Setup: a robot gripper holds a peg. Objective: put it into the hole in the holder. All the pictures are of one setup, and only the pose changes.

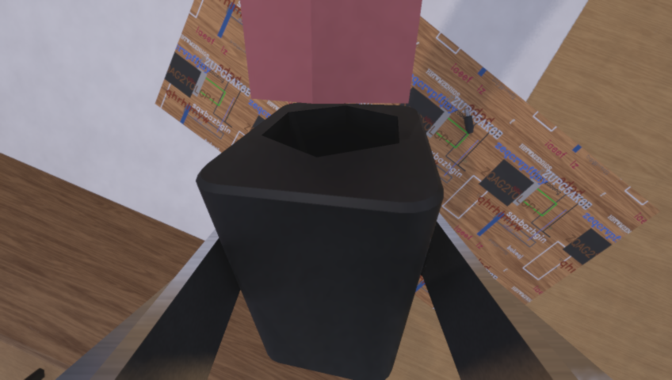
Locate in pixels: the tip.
(334, 98)
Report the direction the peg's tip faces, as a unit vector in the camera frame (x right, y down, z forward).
[-0.02, 0.92, 0.40]
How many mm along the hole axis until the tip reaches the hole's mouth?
7.6 mm

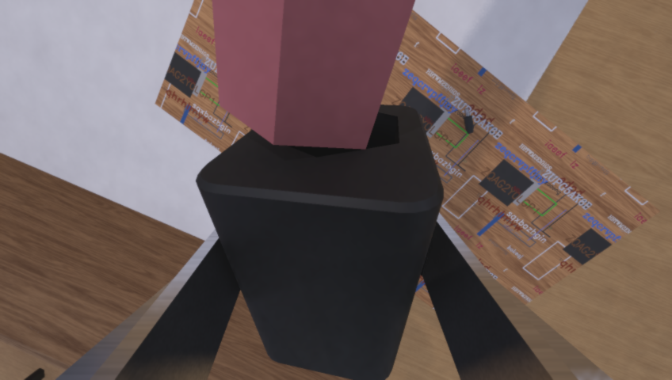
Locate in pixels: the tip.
(305, 113)
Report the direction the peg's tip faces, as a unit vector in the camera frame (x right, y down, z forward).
[-0.22, 0.78, 0.59]
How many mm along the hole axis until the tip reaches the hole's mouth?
4.3 mm

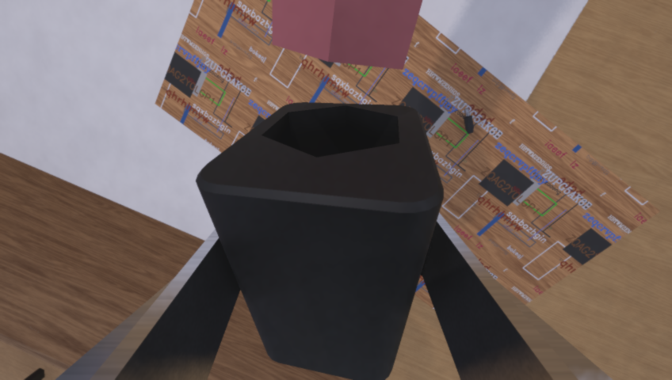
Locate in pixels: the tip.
(342, 53)
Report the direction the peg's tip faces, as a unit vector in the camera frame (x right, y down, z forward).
[-0.14, 0.80, 0.59]
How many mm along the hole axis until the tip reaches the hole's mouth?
15.9 mm

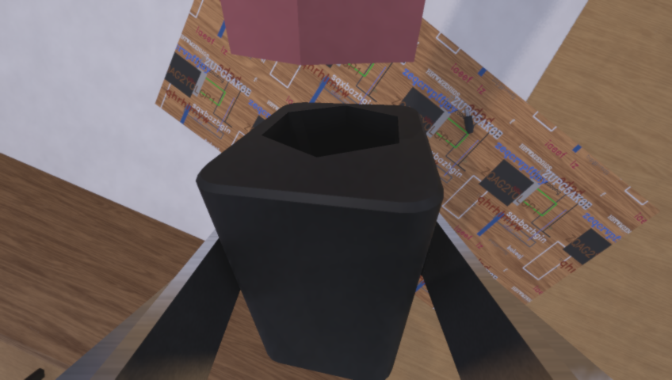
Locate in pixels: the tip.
(328, 52)
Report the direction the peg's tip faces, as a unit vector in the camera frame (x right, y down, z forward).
[-0.02, 0.82, 0.58]
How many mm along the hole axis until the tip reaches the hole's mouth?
17.8 mm

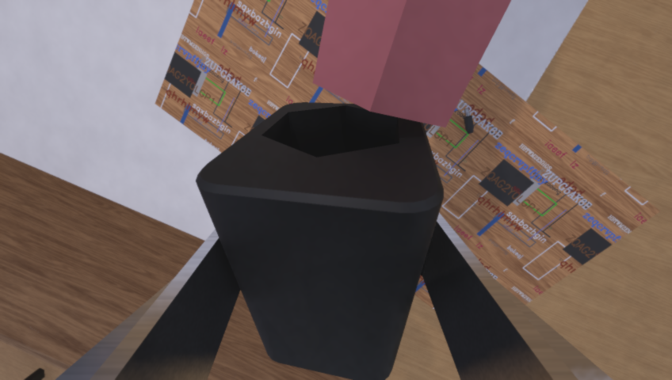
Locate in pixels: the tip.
(381, 99)
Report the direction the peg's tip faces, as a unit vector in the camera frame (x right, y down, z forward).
[-0.25, 0.81, 0.52]
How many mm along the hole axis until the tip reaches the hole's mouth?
5.5 mm

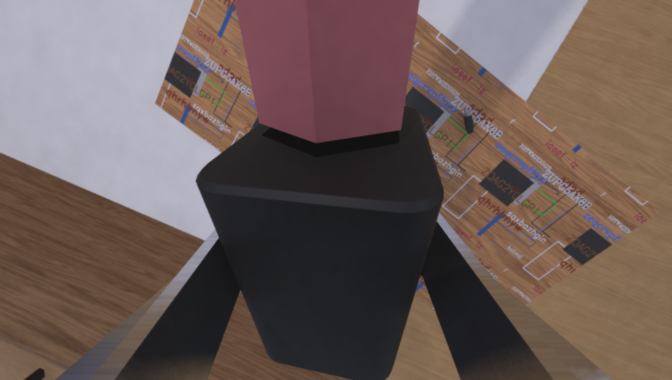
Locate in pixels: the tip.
(334, 113)
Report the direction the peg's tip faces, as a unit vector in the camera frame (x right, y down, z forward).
[0.02, 0.82, 0.57]
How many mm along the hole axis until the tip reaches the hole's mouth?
3.1 mm

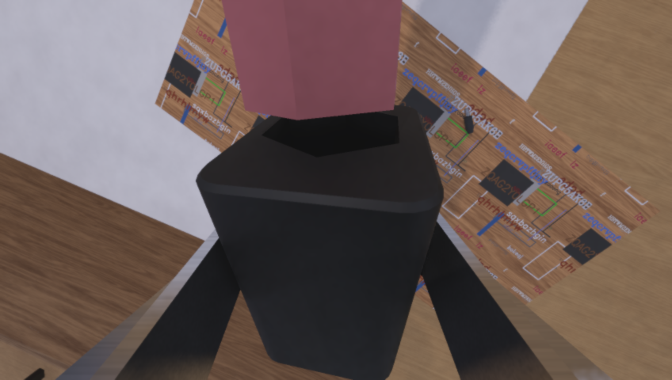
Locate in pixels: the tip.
(325, 103)
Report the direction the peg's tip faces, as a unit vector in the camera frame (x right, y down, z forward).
[0.05, 0.88, 0.48]
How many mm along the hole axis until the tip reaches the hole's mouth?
6.4 mm

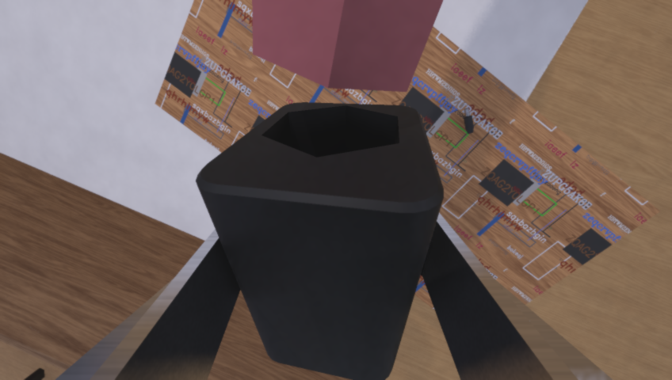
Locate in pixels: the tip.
(334, 62)
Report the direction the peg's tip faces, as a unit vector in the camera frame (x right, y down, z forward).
[-0.20, 0.74, 0.65]
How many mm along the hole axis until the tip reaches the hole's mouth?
15.0 mm
